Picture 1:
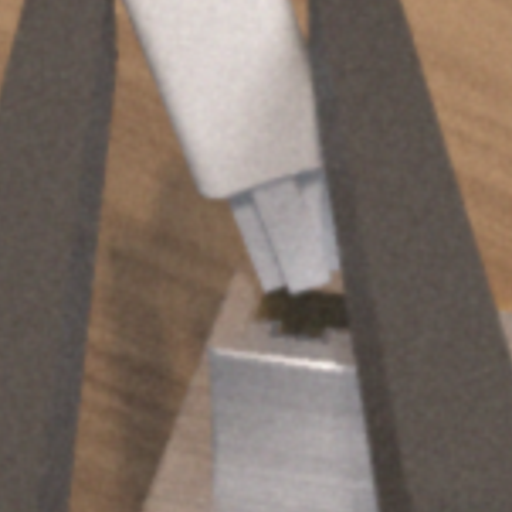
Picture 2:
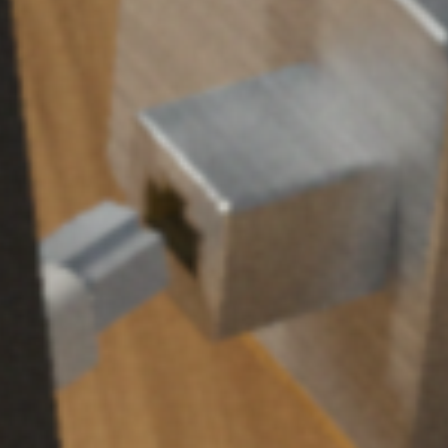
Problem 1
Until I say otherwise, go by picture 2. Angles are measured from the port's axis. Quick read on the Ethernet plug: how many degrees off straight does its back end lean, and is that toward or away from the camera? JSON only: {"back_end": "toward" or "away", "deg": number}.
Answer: {"back_end": "toward", "deg": 14}

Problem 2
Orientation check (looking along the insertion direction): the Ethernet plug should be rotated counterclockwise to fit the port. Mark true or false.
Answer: False

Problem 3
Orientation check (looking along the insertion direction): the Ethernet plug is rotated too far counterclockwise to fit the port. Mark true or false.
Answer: True

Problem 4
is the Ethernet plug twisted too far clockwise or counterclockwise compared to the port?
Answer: counterclockwise

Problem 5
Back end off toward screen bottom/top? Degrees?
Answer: Toward screen bottom, 13°

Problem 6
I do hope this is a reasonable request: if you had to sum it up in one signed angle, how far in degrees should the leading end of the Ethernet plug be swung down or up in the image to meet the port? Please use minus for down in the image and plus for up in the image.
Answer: -13°

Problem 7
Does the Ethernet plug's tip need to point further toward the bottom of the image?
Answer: Yes
